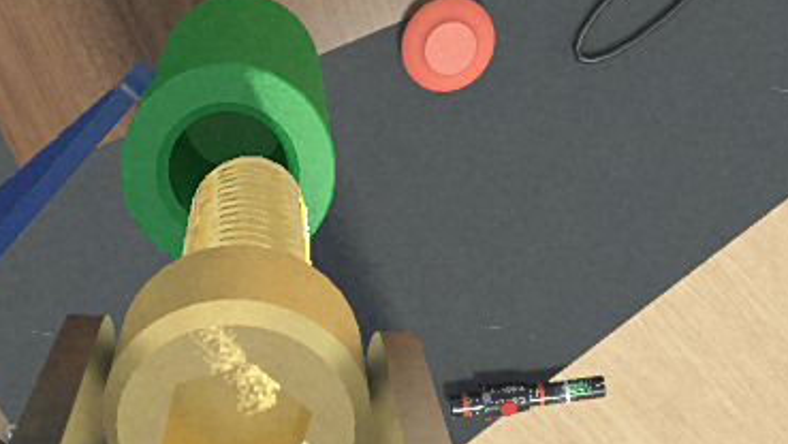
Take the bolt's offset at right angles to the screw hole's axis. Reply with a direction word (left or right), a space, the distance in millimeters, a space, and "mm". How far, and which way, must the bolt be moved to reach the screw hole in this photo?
left 4 mm
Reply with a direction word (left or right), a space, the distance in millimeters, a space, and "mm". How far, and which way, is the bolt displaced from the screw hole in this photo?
right 4 mm
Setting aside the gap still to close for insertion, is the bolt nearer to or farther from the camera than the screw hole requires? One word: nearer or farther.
farther
